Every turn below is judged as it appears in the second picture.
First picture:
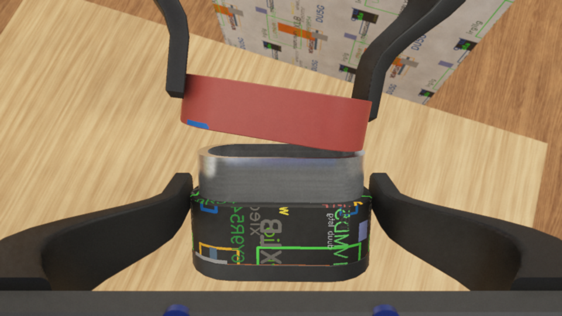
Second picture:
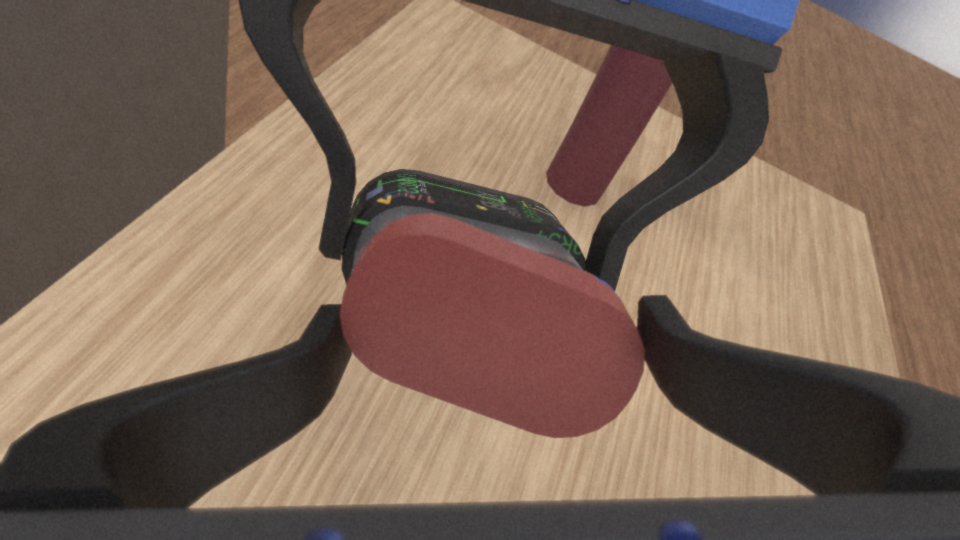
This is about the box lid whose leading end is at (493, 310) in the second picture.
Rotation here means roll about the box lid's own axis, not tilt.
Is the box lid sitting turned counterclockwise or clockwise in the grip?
clockwise
